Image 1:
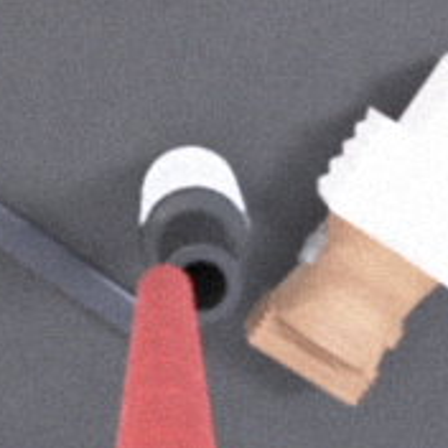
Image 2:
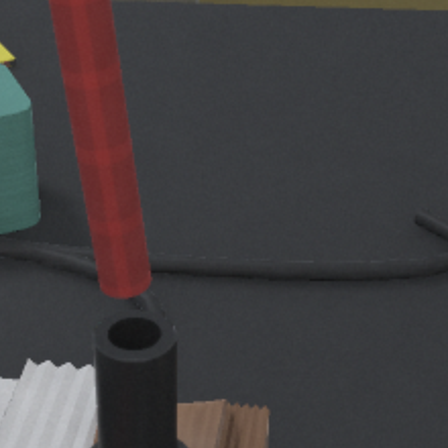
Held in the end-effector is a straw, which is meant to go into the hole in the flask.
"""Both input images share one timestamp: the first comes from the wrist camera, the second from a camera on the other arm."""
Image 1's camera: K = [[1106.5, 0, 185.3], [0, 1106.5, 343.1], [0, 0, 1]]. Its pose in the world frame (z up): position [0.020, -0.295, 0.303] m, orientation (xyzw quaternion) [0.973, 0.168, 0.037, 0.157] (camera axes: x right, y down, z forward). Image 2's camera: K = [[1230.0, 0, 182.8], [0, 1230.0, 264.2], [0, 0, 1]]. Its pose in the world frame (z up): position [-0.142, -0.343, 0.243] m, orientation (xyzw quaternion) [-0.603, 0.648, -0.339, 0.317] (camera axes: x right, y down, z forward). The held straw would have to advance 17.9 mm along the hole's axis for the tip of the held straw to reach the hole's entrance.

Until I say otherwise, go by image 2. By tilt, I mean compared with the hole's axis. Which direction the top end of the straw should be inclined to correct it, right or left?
It should be inclined to the right.
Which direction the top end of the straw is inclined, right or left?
It is inclined to the left.
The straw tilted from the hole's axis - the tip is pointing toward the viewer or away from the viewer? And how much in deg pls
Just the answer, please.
2° away
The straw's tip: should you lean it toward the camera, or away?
toward
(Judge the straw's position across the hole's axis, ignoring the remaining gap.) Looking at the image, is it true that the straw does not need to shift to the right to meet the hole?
No
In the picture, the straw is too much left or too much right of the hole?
Too much left
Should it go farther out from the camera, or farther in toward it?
Farther out from the camera, 8 mm.
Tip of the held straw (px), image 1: [164, 291]
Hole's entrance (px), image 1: [200, 286]
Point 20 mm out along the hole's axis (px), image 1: [204, 316]
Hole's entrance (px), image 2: [134, 333]
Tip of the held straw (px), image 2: [125, 282]
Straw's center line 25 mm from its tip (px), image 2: [106, 164]
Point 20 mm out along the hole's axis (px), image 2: [131, 247]
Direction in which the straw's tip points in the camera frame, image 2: [0.10, 0.79, 0.60]
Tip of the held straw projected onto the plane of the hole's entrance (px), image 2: [128, 360]
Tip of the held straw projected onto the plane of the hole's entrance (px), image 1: [164, 265]
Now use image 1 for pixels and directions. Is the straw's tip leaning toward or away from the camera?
It's leaning away from the camera.
